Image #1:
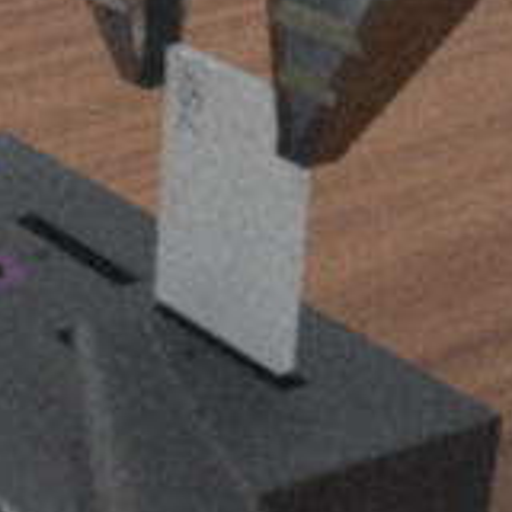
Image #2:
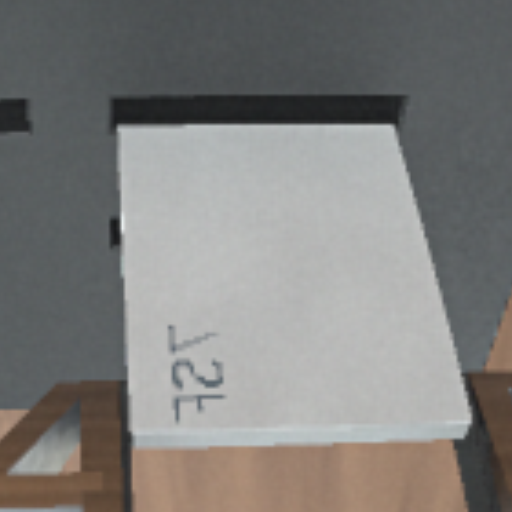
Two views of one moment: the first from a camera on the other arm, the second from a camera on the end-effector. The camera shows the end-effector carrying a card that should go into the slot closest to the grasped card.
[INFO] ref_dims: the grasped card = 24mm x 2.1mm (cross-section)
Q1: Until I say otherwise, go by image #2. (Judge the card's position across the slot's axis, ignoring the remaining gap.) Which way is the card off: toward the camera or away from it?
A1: Away from the camera, 0.8 mm.
